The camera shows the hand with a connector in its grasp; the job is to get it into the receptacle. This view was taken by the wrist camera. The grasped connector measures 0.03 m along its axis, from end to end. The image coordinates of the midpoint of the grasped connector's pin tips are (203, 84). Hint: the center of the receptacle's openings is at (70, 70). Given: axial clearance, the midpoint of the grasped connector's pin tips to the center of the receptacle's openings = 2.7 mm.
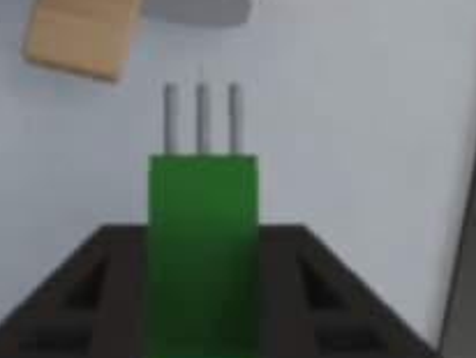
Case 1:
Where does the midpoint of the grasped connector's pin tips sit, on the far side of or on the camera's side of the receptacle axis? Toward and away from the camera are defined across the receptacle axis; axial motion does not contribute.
Camera's side
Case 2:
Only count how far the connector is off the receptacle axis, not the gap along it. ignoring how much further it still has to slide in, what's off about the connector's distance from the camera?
it's too close
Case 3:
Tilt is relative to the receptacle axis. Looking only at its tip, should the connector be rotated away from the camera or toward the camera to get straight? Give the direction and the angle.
Toward the camera, 4°
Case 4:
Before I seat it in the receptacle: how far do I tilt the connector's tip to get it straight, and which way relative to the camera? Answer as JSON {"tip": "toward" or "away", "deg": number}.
{"tip": "toward", "deg": 4}
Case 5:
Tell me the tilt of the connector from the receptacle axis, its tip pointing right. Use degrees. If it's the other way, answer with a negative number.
-13
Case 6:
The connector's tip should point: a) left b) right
b
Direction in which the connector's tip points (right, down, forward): [0.00, -0.94, 0.35]
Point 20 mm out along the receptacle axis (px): (27, 228)
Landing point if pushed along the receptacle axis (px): (208, 61)
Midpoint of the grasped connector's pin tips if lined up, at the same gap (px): (64, 90)
